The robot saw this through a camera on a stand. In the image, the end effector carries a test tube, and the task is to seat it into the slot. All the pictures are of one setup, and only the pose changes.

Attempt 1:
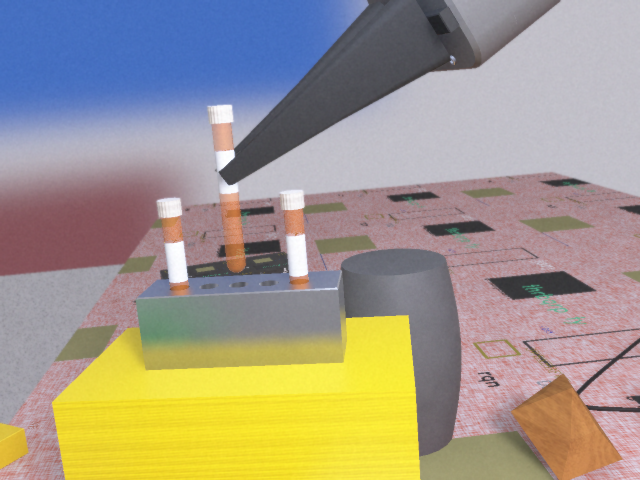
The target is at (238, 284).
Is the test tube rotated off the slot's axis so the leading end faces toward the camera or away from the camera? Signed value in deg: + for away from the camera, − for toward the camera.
0
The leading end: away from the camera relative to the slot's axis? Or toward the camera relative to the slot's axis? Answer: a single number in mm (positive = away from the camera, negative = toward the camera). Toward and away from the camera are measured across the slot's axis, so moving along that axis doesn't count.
-3
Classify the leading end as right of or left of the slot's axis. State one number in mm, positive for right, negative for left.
0
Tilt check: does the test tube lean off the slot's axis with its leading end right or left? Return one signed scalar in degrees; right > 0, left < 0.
0
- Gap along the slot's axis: 7 mm

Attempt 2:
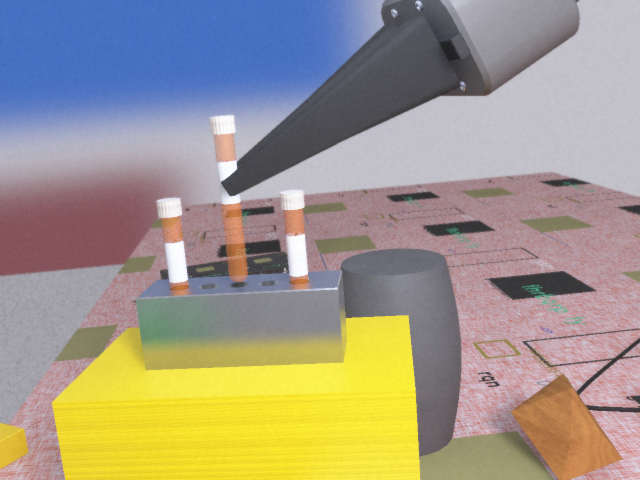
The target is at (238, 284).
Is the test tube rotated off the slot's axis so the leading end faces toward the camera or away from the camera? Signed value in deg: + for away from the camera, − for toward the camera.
0
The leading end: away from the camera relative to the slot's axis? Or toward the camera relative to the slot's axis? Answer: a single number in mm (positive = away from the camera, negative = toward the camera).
-4
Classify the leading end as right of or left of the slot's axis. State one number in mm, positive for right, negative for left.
0
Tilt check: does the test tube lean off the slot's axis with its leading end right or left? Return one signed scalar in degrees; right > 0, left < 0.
0
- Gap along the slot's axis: 2 mm

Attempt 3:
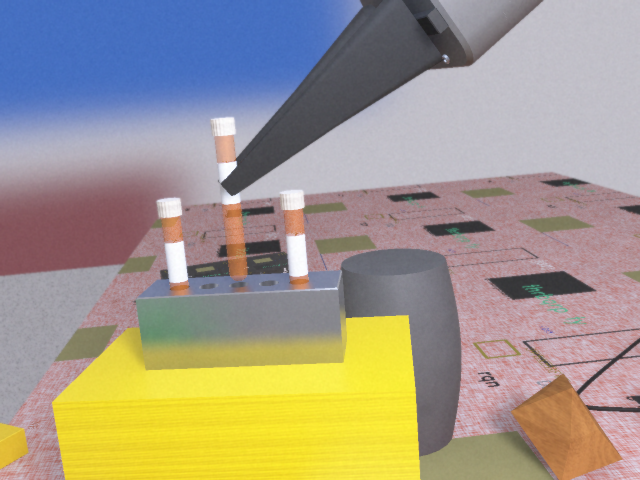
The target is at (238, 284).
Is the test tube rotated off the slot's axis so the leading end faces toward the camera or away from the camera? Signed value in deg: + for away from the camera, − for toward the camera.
0
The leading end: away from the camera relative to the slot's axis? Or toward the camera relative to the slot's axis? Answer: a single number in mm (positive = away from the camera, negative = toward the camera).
+4
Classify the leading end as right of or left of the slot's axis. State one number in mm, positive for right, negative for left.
+1
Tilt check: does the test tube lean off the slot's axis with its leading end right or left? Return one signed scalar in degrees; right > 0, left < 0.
0
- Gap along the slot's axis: 1 mm

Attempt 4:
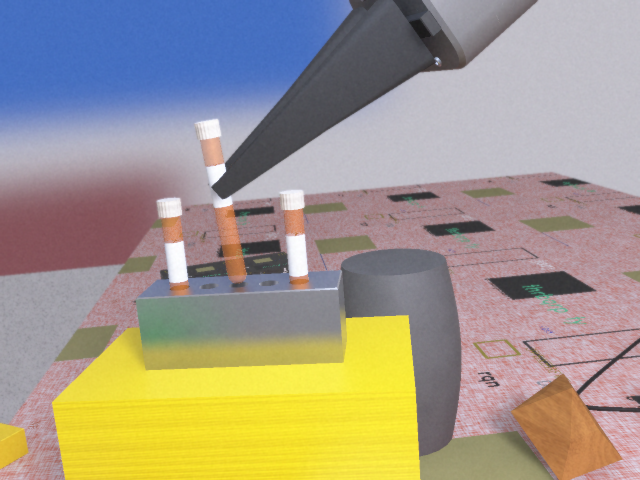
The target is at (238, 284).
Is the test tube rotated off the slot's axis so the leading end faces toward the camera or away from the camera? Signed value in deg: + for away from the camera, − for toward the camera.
0
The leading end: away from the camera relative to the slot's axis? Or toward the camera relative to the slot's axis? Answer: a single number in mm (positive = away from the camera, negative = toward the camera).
0
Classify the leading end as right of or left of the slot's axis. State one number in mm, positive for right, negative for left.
0
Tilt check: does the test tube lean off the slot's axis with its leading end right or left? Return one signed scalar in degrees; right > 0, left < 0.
+5
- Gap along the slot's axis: 1 mm

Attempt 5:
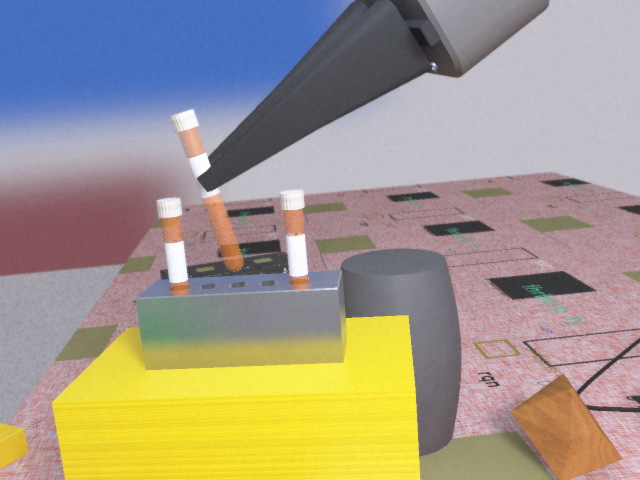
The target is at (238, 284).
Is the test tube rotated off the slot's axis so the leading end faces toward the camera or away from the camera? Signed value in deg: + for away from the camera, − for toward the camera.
0
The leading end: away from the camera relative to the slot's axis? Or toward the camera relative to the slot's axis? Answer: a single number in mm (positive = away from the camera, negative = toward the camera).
0
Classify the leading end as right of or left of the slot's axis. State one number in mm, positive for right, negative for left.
0
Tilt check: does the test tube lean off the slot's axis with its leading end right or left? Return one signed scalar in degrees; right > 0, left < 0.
+13
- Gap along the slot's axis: 8 mm

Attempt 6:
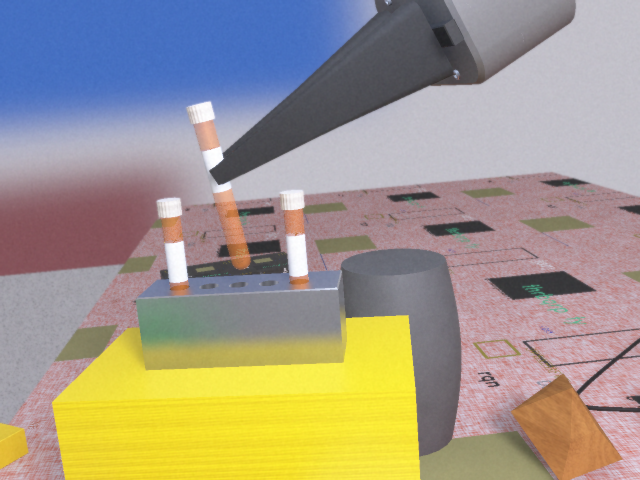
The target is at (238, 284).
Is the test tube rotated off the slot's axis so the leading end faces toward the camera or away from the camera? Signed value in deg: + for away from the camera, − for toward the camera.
+1
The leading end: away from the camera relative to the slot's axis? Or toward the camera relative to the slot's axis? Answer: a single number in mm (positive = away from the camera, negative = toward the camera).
-7
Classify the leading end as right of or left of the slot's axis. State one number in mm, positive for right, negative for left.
+3
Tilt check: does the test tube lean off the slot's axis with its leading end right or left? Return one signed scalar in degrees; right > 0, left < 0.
+9
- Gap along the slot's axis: 10 mm

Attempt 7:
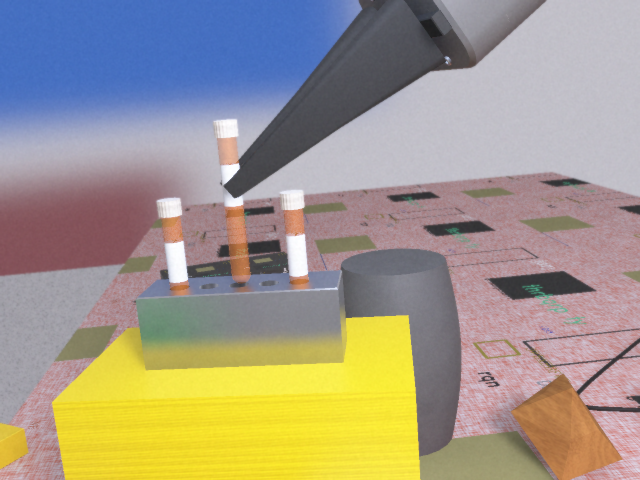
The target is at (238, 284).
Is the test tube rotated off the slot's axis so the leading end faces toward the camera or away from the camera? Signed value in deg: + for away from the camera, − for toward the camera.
0
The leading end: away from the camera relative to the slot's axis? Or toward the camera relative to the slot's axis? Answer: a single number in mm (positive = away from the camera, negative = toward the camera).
+2
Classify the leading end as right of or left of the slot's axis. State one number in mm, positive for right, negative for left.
+2
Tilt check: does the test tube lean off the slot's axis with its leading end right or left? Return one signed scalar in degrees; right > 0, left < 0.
0
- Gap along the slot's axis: 0 mm
